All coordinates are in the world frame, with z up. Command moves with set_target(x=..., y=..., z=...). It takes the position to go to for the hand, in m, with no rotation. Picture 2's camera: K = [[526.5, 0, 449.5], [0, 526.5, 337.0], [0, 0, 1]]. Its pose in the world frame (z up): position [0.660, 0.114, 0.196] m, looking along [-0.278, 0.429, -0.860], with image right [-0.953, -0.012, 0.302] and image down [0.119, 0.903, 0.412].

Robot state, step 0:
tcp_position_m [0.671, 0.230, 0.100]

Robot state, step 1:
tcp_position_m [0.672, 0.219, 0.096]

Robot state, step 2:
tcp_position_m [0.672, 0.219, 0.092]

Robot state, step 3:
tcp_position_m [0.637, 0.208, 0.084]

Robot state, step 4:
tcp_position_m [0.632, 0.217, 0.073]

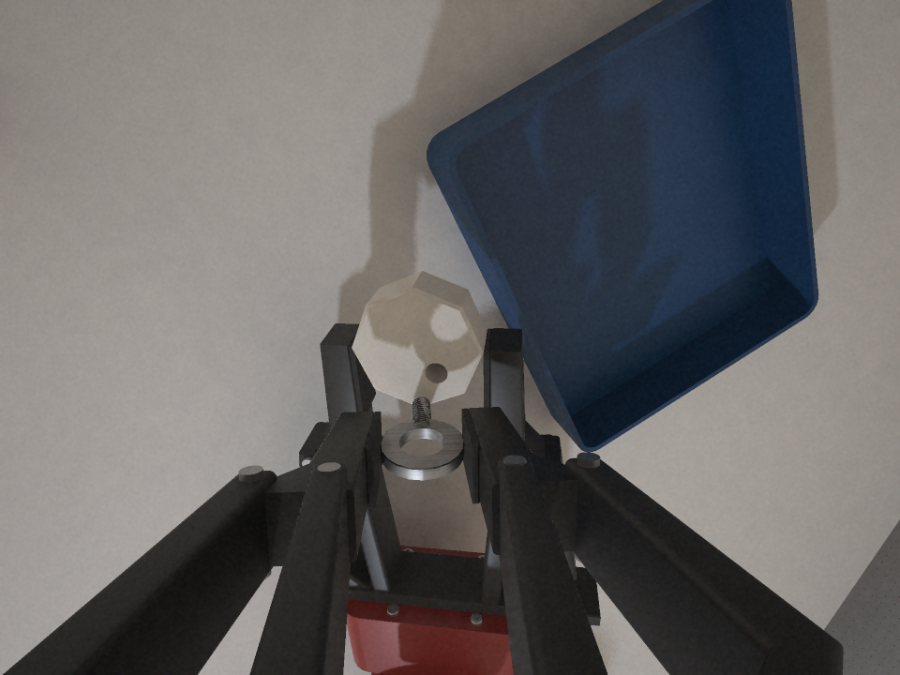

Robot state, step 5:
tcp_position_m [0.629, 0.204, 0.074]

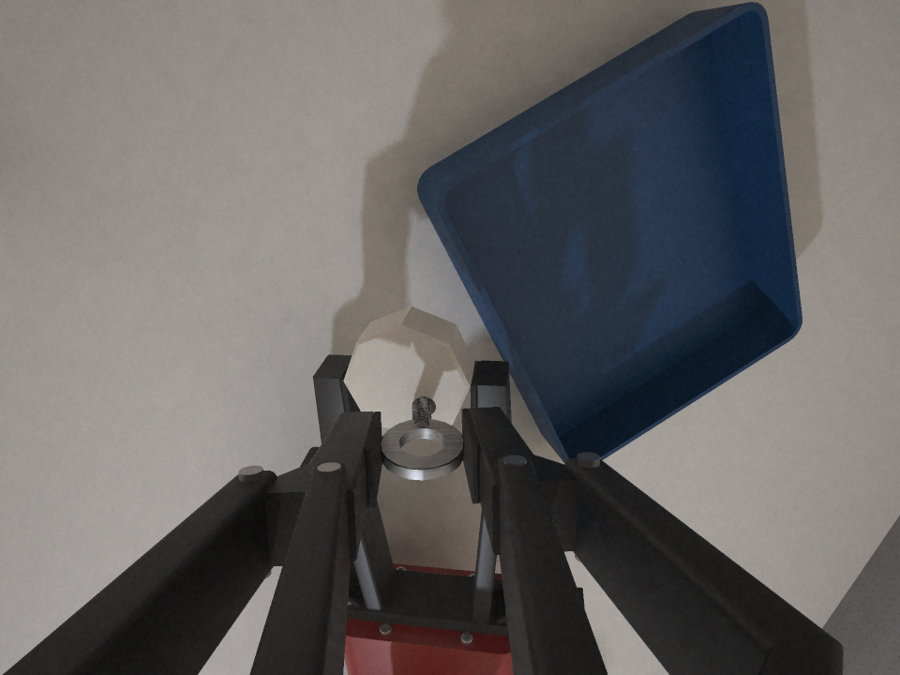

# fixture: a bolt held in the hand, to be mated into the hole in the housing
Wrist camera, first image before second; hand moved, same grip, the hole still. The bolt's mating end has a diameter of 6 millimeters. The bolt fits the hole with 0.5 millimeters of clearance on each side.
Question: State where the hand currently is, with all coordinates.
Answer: [0.629, 0.204, 0.074]
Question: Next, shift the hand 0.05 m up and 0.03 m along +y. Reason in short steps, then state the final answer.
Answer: Now at [0.629, 0.204, 0.074]
Move by [0.000, 0.030, 0.050]
x: 0.629 + 0.000 = 0.629
y: 0.204 + 0.030 = 0.234
z: 0.074 + 0.050 = 0.124
Answer: set_target(x=0.629, y=0.234, z=0.124)
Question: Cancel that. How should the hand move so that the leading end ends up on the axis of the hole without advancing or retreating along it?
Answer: set_target(x=0.628, y=0.205, z=0.074)
